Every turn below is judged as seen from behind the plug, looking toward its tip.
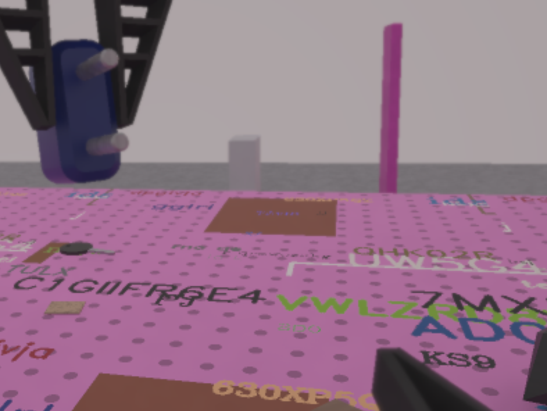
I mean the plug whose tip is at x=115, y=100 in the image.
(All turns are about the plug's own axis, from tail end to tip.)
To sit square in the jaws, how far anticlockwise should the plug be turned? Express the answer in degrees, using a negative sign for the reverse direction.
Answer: 4
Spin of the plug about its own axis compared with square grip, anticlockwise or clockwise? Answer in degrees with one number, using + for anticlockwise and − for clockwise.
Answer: -4
